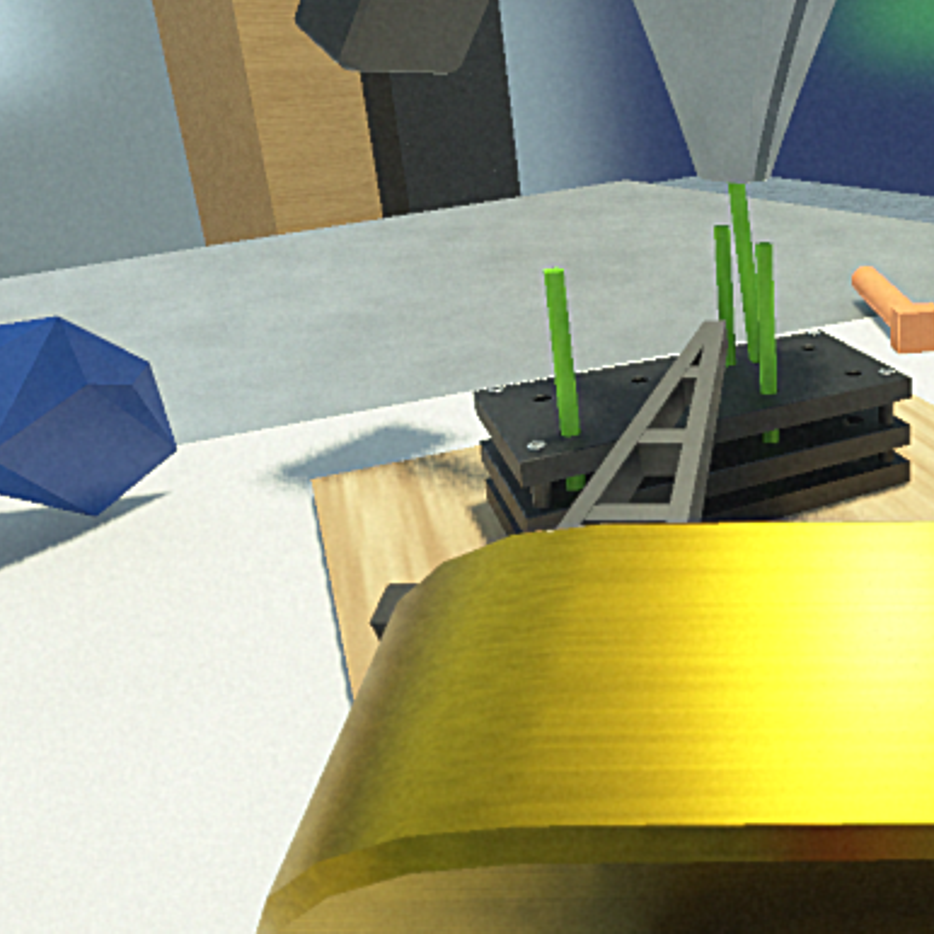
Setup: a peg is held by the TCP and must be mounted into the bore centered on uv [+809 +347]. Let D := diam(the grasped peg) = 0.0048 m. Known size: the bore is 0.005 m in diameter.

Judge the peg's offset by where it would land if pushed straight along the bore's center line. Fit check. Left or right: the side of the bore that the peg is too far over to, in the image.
Left
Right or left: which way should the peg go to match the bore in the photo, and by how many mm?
Right, 16.0 mm
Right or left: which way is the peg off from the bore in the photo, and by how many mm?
Left, 16.0 mm
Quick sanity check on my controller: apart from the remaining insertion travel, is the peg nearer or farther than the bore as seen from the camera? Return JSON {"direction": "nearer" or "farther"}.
{"direction": "nearer"}
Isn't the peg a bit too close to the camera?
Yes
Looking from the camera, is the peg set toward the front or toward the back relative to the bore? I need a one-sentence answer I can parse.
It is set toward the front.
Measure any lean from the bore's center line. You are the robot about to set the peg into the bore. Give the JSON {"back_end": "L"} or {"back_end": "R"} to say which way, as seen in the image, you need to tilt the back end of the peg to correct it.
{"back_end": "R"}
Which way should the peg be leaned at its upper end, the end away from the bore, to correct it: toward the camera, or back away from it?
Back away from it
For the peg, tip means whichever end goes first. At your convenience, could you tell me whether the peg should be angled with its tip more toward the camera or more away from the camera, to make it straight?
Toward
